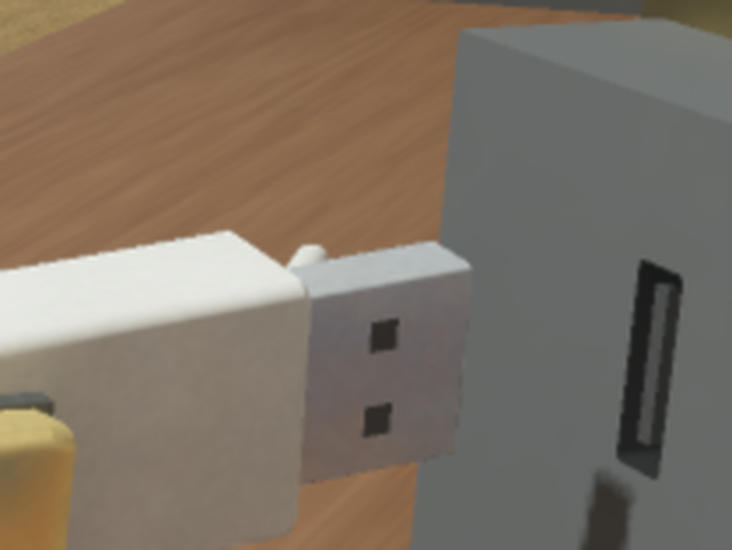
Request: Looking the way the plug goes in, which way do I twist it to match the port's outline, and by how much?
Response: Counterclockwise, 6.8°

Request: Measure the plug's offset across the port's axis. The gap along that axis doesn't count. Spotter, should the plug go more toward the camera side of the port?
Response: Yes

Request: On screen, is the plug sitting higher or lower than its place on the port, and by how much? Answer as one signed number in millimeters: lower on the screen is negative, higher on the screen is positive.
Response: +2.2 mm

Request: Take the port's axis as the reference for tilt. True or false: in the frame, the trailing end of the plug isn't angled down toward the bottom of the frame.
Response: False

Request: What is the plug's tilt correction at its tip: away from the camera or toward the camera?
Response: The tip needs 2.5° toward the camera.

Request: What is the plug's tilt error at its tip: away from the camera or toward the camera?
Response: The tip is off by 2.5° away from the camera.

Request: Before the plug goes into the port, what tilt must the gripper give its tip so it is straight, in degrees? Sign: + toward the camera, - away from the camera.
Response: +2.5°
